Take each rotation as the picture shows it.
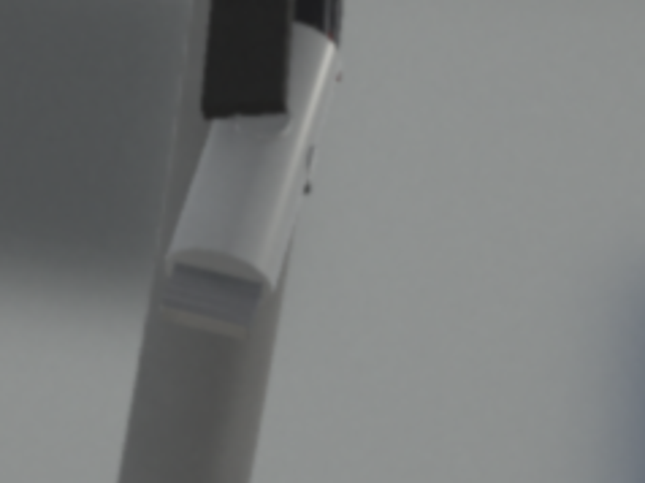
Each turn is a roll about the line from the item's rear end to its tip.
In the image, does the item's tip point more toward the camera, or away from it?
toward
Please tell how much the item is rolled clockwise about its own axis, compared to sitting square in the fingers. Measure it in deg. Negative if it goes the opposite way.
14
